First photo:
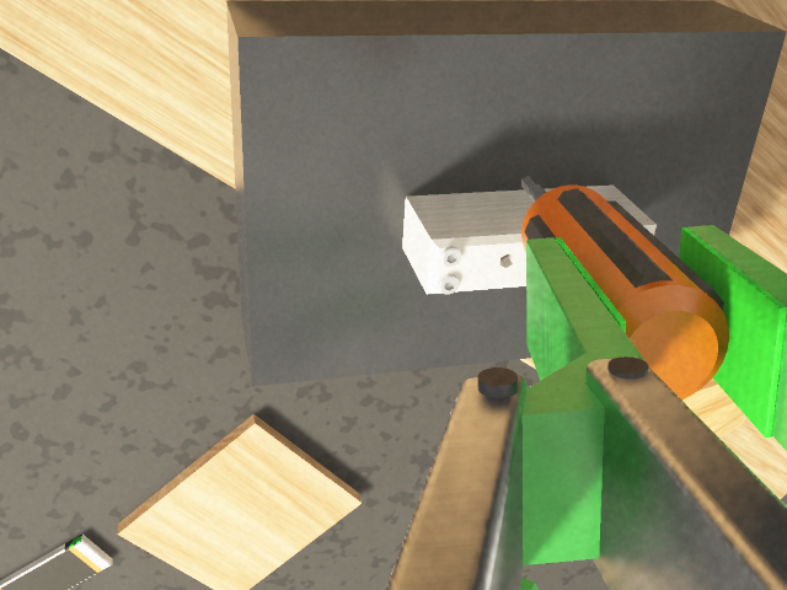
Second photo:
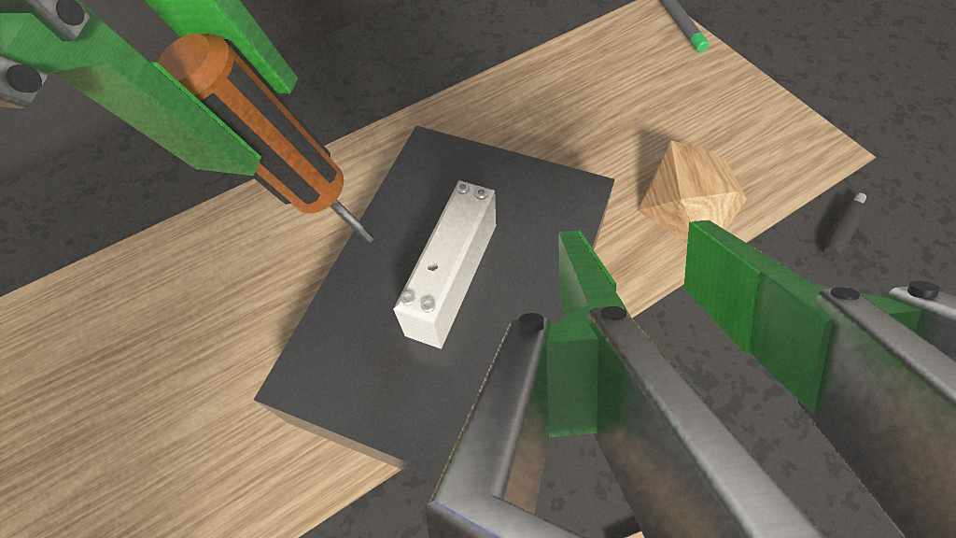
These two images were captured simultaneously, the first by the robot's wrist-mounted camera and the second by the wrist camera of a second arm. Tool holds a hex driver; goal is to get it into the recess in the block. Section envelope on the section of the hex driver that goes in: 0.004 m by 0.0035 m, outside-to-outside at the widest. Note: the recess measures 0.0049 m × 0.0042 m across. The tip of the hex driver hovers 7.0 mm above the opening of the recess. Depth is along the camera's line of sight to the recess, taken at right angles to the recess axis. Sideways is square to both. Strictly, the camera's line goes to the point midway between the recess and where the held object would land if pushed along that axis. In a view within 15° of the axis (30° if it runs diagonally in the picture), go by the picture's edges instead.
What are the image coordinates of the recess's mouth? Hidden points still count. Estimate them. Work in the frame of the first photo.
[507, 260]
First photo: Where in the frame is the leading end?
[527, 182]
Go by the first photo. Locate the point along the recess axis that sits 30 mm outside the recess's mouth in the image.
[546, 315]
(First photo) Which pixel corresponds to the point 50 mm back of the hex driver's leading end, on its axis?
[576, 241]
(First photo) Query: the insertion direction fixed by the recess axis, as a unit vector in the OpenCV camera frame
[-0.23, -0.51, 0.83]
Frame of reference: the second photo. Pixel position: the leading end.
[369, 238]
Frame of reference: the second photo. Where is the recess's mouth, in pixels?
[432, 266]
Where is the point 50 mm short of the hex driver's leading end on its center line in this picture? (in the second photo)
[305, 176]
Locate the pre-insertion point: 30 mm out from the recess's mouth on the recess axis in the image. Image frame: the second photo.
[423, 226]
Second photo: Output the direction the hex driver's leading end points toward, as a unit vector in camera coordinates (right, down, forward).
[0.23, 0.38, 0.89]
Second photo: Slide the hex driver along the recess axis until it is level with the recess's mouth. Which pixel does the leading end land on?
[373, 247]
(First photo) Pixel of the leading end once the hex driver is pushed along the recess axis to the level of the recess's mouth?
[518, 171]
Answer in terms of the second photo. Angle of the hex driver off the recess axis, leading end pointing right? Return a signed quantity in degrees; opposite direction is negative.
+14
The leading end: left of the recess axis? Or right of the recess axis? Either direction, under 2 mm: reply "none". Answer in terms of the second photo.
Left
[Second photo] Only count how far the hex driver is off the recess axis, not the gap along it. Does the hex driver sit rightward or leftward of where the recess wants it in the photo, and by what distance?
Leftward, 21.2 mm
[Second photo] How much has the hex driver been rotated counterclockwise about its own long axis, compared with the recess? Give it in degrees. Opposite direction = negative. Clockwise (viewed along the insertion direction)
+5
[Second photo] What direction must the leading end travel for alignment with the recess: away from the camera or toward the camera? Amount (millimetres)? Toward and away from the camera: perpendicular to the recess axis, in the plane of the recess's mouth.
Toward, 18.1 mm
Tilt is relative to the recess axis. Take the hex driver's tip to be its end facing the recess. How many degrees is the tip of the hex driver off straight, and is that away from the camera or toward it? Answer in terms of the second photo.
2°, away from the camera
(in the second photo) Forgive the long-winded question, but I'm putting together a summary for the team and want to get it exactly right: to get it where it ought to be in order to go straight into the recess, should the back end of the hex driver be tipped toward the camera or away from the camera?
Away
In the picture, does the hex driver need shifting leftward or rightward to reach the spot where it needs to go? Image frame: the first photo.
It needs shifting leftward.
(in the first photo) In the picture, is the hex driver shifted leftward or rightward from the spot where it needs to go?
It's shifted rightward.
